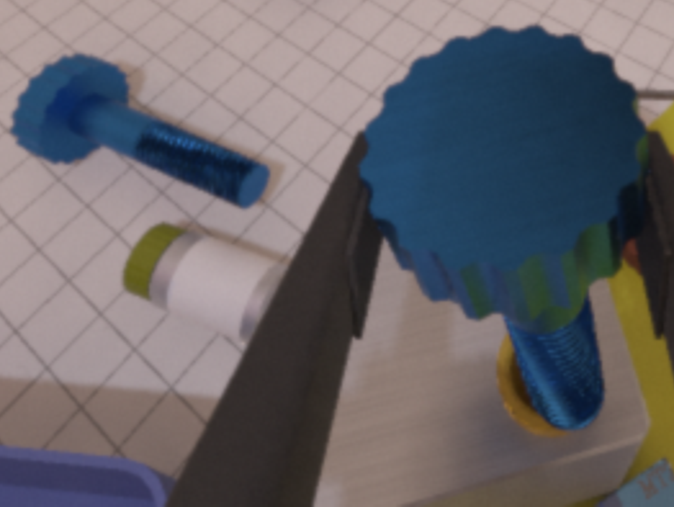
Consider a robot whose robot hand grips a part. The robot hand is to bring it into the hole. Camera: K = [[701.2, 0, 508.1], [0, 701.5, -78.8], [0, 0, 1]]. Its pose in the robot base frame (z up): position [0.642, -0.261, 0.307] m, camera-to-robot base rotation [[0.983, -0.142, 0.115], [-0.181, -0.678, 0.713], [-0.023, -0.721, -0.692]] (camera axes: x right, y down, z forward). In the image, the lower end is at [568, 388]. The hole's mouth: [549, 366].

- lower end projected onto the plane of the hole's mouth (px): [567, 392]
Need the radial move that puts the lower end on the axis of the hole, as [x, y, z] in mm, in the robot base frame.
[-3.5, 6.6, 0.0]
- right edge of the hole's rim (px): [589, 366]
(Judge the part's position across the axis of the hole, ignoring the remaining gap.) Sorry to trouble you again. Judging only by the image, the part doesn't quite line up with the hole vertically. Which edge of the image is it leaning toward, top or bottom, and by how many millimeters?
Bottom, 5.8 mm
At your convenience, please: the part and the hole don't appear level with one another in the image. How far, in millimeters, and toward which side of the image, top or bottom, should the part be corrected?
Toward the top, 5.8 mm
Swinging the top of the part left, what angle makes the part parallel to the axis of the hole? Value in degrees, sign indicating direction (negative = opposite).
-7.4
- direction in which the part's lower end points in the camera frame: [0.15, 0.79, 0.60]
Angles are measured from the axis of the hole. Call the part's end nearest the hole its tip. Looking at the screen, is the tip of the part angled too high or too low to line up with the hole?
Too low
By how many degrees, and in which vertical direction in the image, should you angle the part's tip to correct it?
6.7° up
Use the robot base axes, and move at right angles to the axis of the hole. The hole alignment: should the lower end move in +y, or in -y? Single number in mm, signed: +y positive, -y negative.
6.6
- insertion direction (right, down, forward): [0.02, 0.72, 0.69]
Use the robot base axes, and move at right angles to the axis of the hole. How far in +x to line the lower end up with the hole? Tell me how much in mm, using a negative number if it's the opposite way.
-3.5
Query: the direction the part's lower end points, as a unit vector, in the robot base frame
[0.11, -0.14, -0.98]
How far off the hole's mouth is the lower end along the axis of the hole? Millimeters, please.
Unclear from nearly end-on: about 0 to 16 mm. A look from the side would settle it.
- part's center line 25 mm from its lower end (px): [557, 347]
